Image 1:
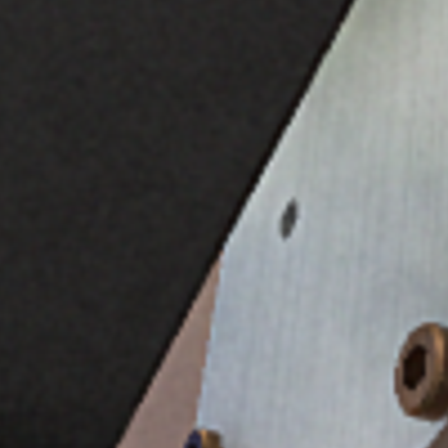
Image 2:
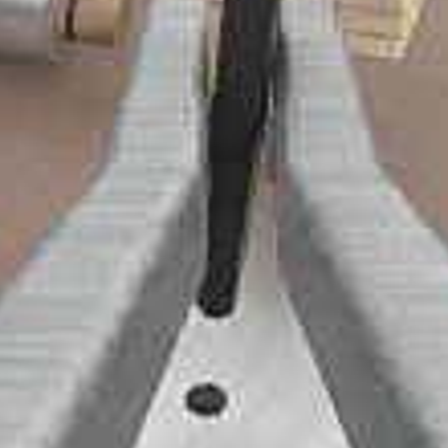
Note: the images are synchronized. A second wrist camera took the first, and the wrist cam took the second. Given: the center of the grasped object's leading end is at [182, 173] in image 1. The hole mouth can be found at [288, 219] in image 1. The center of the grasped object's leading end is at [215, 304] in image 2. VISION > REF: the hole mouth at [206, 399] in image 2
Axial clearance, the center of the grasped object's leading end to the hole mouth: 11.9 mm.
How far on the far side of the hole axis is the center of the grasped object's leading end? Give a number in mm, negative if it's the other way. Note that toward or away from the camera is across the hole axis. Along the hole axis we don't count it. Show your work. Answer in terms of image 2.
Image 2: tip at [215, 304], hole at [206, 399]
Image 1: tip at [182, 173], hole at [288, 219]
Let g be the gap along the axis, d the offset away from image 2's camera, and s the offset to the right in image 2
s ≈ 0.6 mm
In image 2 it looks 8.5 mm out along the axis: 0.65 g + 0.76 d = 8.5
In image 1 it looks 11.3 mm out along the axis: 0.93 g + 0.28 d - 0.21 s = 11.3
Solving: g = 12.0 mm, d = 0.9 mm
Answer: 0.9
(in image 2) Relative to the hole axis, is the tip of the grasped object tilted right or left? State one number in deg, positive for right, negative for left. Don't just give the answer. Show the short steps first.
Tip at [215, 304]
30 mm back along its center line: [248, 48]
If it were straight, that would be at [225, 35]
The difference has a component of 23.1 px right
At about 12.55 px/mm, that's 23.1 / 12.55 = 1.8 mm
Its tail end leans asin(1.8 / 30) = 3° that way, so its tip points left
Answer: -3
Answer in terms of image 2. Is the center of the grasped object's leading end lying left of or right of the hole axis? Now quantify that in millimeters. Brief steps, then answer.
Tip at [215, 304], hole at [206, 399]
Gap along the axis ≈ 11.9 mm
Pushed straight in, it lands at [212, 391]
Its miss has a component of 6.3 px right
Scale that way ≈ 10.2 px/mm
Offset = 6.3 / 10.2 = 0.6 mm
Answer: Right, 0.6 mm
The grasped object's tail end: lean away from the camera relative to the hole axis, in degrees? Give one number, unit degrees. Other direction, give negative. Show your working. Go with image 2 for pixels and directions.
Tip at [215, 304]
30 mm back along its center line: [248, 48]
If it were straight, that would be at [225, 35]
The difference has a component of 11.0 px toward the camera
At about 6.92 px/mm, that's 11.0 / 6.92 = 1.6 mm
Its tail end leans asin(1.6 / 30) = 3° that way, so its tip points away from the camera
Answer: -3
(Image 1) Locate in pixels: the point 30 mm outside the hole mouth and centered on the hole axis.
[8, 128]
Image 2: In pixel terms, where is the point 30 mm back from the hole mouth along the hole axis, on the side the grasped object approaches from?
[213, 159]
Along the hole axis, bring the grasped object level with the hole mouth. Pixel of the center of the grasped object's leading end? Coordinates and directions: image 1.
[290, 208]
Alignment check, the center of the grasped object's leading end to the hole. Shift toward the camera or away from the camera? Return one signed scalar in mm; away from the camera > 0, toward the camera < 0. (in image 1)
-0.5
